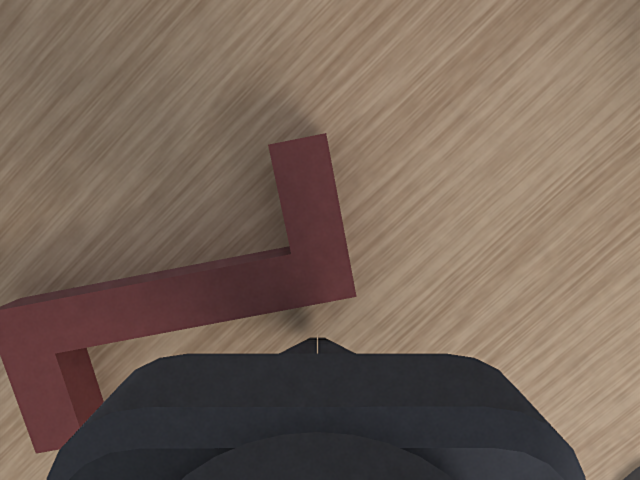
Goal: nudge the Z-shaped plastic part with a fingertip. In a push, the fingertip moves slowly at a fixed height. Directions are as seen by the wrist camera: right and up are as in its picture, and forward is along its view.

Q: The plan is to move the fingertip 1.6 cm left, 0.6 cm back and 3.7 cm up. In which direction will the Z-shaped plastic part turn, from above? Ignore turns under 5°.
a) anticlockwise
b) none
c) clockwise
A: a
